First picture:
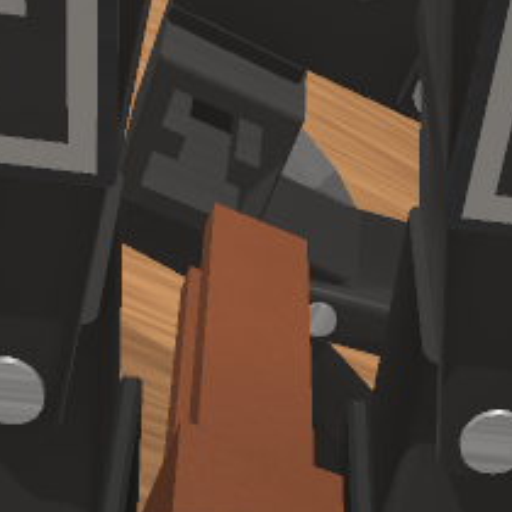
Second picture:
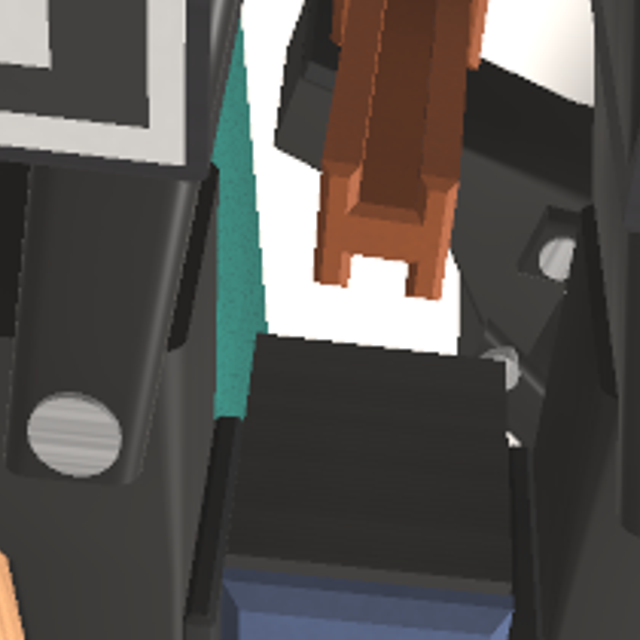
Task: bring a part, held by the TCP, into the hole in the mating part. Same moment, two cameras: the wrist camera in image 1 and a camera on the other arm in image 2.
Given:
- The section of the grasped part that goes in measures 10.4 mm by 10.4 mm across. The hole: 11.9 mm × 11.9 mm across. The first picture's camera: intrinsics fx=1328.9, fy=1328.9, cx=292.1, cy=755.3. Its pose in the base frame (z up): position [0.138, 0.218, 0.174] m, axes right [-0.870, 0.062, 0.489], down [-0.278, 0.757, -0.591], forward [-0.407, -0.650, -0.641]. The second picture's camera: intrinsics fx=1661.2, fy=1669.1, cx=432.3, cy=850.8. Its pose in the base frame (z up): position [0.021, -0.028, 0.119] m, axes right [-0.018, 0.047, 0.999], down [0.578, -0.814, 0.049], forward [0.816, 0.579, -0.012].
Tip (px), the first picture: (243, 261)
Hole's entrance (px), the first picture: (206, 159)
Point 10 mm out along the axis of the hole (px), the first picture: (200, 201)
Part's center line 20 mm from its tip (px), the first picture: (239, 362)
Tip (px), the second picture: (382, 238)
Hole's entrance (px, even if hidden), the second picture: (370, 446)
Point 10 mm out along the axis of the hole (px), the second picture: (374, 365)
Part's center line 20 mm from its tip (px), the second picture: (398, 109)
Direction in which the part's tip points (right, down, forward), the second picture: [-0.05, 0.78, -0.63]
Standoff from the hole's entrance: 18.6 mm
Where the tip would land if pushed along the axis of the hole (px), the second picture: (374, 380)
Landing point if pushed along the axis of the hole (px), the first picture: (250, 180)

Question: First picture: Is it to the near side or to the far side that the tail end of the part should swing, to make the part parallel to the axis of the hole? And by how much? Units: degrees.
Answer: 2 degrees to the far side

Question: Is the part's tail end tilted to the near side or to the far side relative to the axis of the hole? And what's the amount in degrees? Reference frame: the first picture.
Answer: 2 degrees to the near side

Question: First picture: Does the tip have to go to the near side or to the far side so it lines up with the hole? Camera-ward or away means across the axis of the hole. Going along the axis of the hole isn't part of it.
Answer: Near side

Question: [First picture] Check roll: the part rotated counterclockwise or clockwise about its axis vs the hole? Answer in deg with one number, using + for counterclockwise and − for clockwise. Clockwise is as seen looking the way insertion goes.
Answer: +1

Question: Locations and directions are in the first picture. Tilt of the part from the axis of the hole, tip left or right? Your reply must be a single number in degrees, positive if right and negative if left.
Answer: -1

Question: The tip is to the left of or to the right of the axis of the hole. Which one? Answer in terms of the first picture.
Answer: Right

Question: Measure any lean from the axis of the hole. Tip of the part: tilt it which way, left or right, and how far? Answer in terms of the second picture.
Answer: 2° to the right
